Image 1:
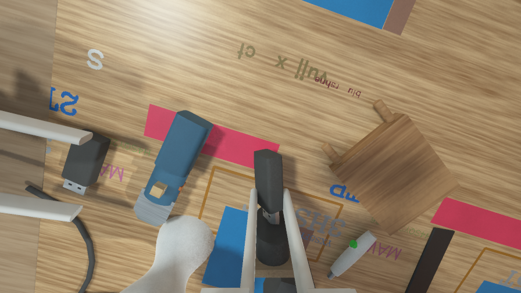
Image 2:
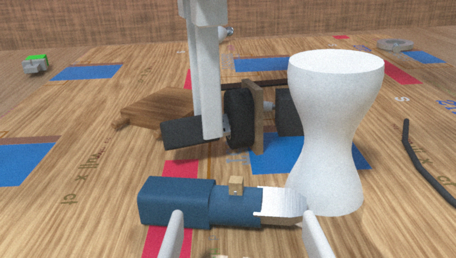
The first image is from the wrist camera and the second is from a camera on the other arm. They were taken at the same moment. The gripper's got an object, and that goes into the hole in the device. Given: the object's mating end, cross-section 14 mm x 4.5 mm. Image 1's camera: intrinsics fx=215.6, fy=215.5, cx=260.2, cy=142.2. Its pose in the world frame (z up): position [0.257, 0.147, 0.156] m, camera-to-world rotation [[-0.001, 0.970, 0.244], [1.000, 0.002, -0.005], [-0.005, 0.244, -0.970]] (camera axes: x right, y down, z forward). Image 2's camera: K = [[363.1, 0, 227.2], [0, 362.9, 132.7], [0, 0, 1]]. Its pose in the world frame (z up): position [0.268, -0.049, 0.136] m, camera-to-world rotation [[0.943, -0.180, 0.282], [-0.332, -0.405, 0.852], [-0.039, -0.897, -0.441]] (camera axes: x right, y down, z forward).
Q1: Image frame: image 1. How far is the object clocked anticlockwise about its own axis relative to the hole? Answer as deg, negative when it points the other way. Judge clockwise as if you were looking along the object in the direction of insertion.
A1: 29

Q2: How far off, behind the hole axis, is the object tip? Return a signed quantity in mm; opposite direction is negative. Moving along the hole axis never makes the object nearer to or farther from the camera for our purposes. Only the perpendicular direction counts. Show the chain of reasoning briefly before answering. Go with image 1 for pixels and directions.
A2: Image 1: tip at (270, 218), hole at (272, 216)
Image 2: tip at (228, 124), hole at (228, 128)
Let g be the gap along the axis, d the offset away from image 1's camera, and s the offset to the right in image 1
s ≈ -1.7 mm
In image 1 it looks -1.4 mm out along the axis: 0.84 g + 0.54 d = -1.4
In image 2 it looks -2.4 mm across the axis (down is positive): 0.87 d - 0.49 s = -2.4
Solving: g = 0.7 mm, d = -3.7 mm
Final answer: -3.7
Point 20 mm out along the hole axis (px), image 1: (273, 187)
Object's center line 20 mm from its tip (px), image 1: (268, 189)
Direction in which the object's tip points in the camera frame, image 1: [0.05, 0.96, 0.26]
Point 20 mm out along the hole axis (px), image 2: (199, 133)
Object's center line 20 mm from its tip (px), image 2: (198, 129)
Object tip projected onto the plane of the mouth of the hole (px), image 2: (229, 124)
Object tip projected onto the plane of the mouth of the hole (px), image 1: (270, 219)
